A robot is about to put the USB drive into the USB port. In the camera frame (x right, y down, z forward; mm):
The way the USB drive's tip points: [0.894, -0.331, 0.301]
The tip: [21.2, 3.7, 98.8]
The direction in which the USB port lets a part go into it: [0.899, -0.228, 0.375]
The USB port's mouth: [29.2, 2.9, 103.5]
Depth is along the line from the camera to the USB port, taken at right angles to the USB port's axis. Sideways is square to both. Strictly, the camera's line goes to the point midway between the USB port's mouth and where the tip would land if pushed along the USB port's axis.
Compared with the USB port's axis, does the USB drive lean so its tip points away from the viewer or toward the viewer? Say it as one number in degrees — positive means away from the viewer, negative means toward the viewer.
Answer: -5

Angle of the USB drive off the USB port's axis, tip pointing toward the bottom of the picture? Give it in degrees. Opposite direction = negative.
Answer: -5

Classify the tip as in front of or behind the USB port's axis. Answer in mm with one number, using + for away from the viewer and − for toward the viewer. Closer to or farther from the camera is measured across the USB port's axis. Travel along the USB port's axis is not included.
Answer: -1.4

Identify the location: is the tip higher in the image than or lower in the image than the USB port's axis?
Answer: Higher
